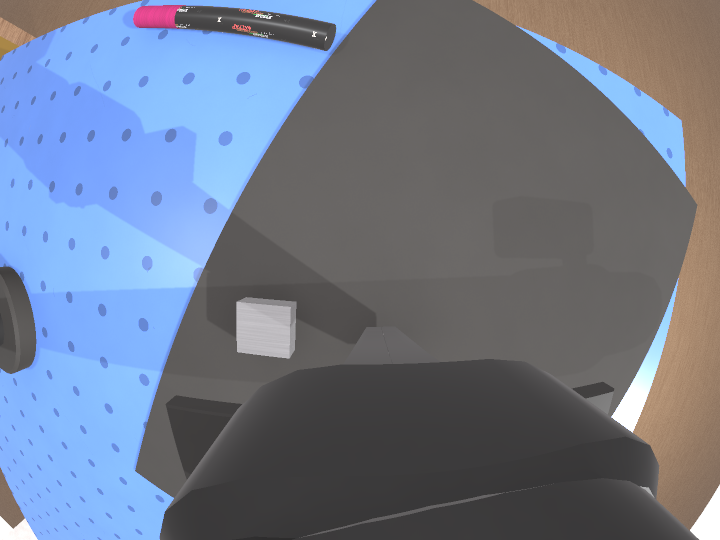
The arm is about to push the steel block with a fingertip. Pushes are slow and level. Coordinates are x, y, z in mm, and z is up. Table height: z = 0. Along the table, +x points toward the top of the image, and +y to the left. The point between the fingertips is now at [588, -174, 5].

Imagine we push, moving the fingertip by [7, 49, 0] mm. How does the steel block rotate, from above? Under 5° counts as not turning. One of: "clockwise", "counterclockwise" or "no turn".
no turn
